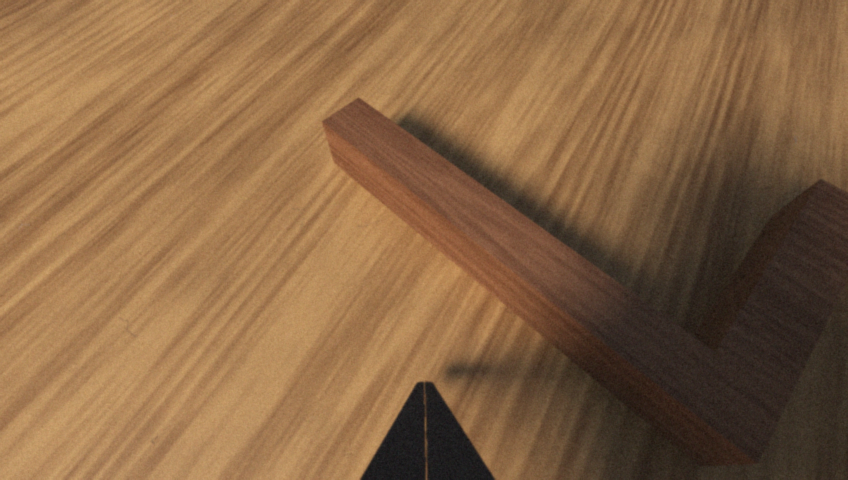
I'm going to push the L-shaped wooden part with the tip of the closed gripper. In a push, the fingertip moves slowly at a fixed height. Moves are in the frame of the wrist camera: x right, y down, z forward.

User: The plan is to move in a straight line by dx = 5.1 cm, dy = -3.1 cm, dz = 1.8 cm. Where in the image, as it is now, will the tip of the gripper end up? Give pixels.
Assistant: (577, 274)

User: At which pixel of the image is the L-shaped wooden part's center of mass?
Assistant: (590, 264)

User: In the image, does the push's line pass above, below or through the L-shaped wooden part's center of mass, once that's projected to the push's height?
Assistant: Through it

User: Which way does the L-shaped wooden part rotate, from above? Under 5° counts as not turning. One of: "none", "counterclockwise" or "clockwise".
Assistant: none

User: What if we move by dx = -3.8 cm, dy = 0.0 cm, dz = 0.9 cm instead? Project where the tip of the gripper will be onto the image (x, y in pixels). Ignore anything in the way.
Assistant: (300, 377)
